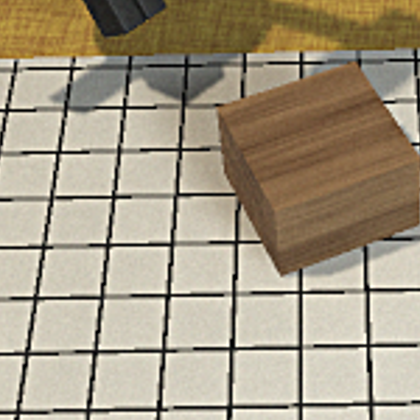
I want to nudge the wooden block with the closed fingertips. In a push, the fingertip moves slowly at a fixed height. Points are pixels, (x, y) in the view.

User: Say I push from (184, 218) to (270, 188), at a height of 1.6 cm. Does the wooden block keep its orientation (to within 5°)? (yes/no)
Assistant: yes

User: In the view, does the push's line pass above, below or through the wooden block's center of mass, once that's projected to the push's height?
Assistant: Through it
